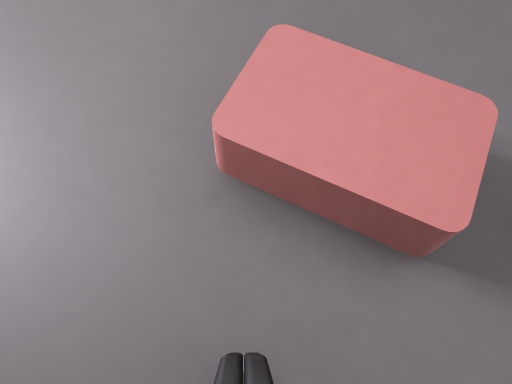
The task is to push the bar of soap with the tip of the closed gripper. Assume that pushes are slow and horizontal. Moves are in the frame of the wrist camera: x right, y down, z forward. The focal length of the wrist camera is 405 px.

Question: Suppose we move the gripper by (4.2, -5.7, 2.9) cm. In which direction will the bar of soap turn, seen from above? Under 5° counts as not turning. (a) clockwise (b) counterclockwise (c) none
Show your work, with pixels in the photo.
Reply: The push goes from (243, 363) to (365, 168).
In the photo, it goes mostly up.
The center of mass is at (348, 135).
The push's line passes right of the center of mass.
Pushing up, right of the center of mass, turns it counterclockwise.
Answer: b
